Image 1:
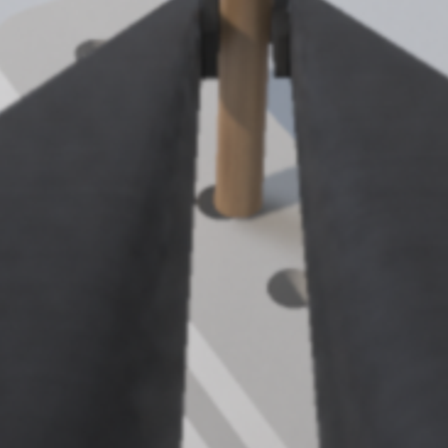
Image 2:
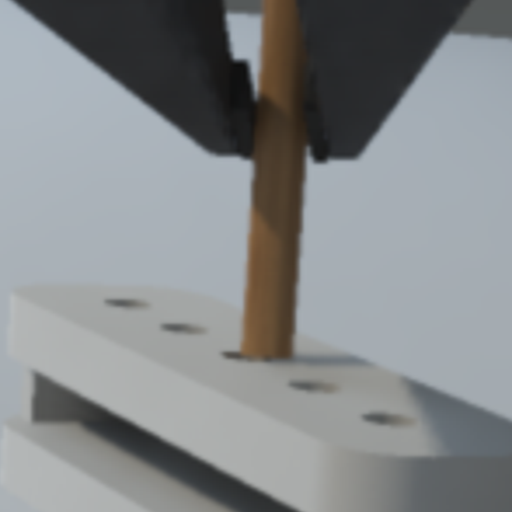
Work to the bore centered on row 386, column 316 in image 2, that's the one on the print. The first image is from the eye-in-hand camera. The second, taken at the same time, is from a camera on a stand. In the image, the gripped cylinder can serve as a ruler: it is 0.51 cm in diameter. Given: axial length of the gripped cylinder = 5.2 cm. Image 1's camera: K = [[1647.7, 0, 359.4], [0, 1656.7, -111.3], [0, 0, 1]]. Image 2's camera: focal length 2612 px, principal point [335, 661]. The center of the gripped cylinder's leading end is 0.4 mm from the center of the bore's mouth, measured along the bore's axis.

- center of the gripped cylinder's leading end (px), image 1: [238, 201]
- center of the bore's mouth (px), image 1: [293, 288]
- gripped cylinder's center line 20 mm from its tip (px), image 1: [244, 46]
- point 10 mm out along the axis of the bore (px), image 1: [301, 217]
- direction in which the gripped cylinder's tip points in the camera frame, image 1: [-0.07, 0.87, 0.49]
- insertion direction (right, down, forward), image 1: [-0.10, 0.82, 0.56]
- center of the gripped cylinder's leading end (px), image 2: [267, 355]
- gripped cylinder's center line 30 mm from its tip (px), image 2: [288, 35]
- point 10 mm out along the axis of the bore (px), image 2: [326, 278]
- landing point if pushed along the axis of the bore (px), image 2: [266, 358]
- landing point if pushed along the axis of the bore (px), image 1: [238, 204]

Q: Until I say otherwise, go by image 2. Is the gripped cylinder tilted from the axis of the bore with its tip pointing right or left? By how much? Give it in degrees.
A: right, 1 degree

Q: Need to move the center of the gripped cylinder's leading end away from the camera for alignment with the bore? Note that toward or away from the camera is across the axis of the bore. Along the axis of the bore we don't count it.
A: no

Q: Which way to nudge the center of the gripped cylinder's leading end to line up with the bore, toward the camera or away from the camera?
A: toward

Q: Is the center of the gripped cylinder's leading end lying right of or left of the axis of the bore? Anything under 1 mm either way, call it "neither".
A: left

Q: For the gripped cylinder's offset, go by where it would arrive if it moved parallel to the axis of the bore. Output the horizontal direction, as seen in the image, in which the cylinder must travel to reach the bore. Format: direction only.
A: right

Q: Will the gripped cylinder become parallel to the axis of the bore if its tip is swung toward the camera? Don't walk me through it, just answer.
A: no

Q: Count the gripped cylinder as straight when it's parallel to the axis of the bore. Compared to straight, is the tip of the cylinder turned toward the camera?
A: Yes

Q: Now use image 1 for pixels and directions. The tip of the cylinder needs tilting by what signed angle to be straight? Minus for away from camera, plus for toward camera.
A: -5°

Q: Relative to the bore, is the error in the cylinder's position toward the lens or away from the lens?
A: Away from the lens

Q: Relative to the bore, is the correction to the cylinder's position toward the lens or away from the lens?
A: Toward the lens
